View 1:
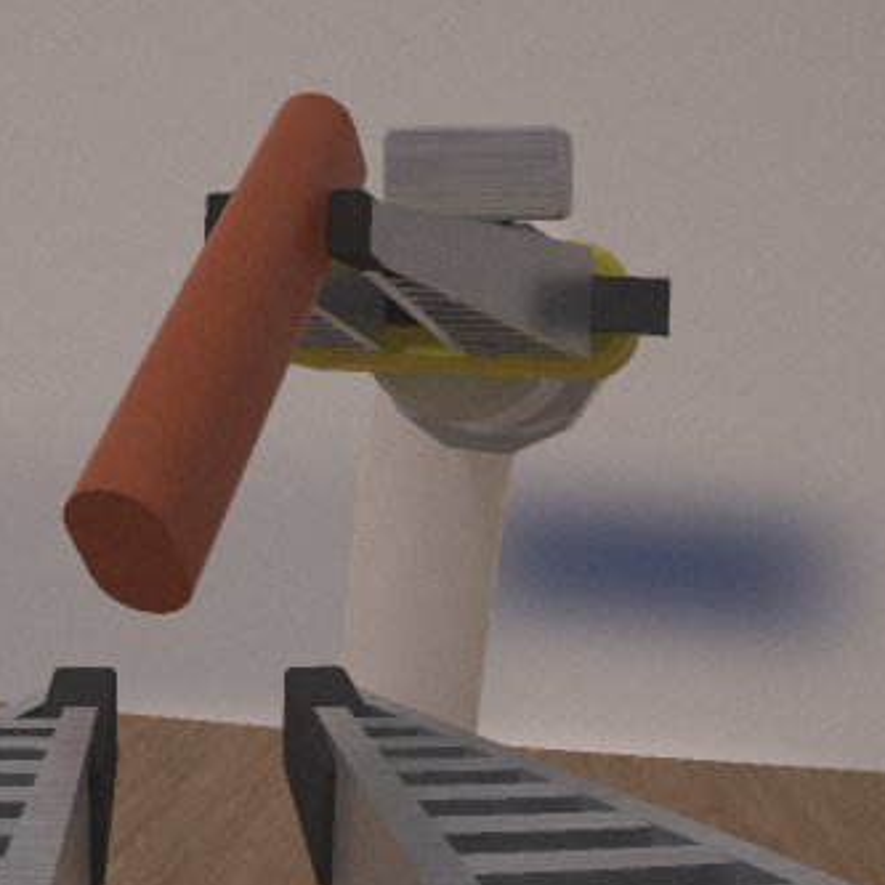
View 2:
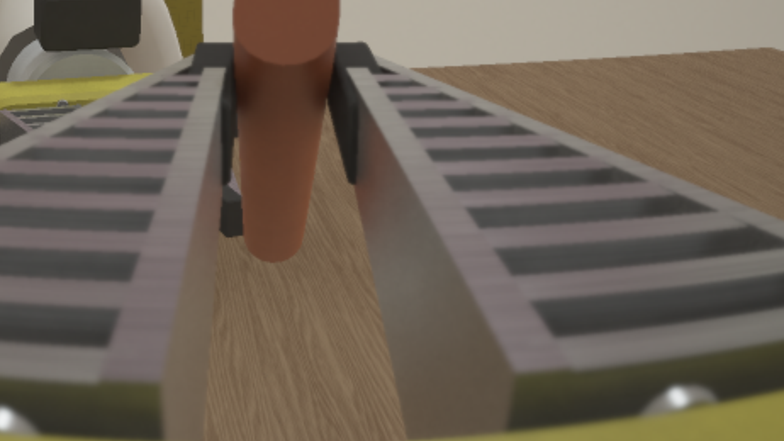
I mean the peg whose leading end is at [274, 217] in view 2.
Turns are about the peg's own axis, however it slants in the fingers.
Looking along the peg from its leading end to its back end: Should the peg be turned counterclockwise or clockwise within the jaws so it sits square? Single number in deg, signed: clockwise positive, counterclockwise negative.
5

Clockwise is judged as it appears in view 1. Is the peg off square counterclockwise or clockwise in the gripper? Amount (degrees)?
counterclockwise, 5 deg
